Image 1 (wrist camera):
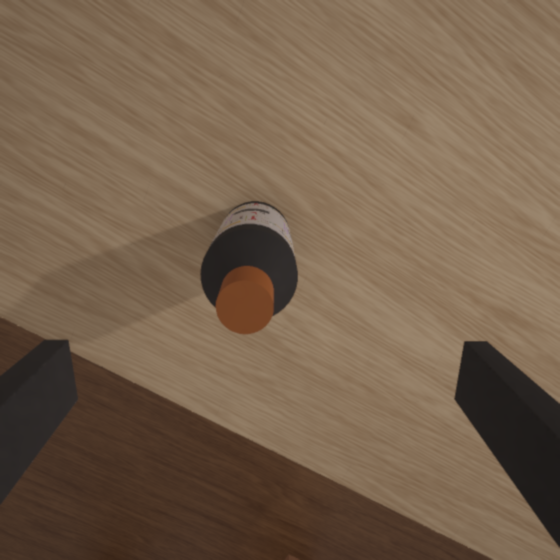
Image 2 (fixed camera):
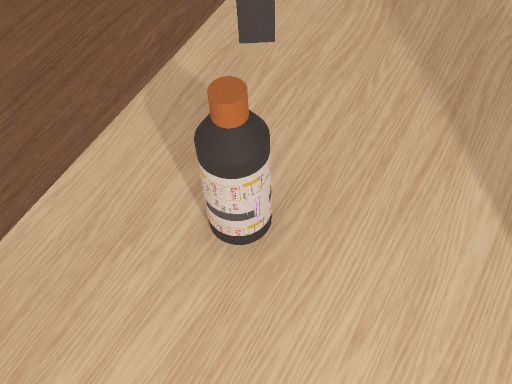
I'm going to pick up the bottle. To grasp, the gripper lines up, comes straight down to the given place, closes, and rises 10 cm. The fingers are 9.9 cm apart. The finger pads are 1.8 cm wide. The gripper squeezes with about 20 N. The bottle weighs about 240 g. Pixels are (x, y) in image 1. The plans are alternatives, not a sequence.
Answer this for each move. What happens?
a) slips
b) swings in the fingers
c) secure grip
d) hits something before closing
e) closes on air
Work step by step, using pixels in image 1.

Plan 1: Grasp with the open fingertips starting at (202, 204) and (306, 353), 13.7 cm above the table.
Way in: clear.
The fingers overlap it by 2.2 cm from their tips.
Width at the pads: 2.7 cm
Once gripped, the pads press on it head-on.
Weight: about 240 g
Center of mass: (252, 256), 0.8 cm horizontally from the middle of where it's gripped
The pads can hold that.
Answer: c

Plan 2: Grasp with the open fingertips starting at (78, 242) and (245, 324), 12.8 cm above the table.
Way in: a finger hits the bottle at (252, 314).
Answer: d

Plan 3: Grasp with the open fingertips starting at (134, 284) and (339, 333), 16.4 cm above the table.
Way in: clear.
Between the pads: nothing. They close 0.5 cm short of it.
Answer: e

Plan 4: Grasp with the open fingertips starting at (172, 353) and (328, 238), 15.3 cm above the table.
Way in: clear.
The fingers overlap it by 0.6 cm from their tips.
Width at the pads: 2.7 cm
Once gripped, the pads press on it head-on.
Weight: about 240 g
Center of mass: (252, 256), 0.1 cm horizontally from the middle of where it's gripped
The pads can hold that.
Answer: c

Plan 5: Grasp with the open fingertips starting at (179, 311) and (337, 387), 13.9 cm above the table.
Way in: clear.
Between the pads: nothing. They close 0.3 cm to the side of it.
Answer: e
